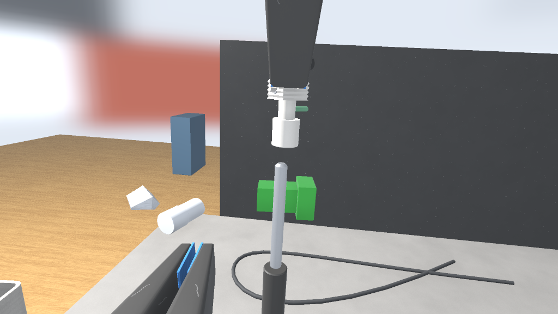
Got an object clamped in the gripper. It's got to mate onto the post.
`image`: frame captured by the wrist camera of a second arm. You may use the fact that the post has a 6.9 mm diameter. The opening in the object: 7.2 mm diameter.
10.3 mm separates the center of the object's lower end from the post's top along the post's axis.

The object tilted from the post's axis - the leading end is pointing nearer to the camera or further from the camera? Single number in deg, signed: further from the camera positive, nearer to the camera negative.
0
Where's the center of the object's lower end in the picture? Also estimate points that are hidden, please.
(284, 145)
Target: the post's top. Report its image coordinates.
(281, 163)
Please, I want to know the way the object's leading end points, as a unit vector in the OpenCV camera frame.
[-0.05, 0.97, 0.25]
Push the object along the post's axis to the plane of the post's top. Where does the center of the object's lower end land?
(283, 163)
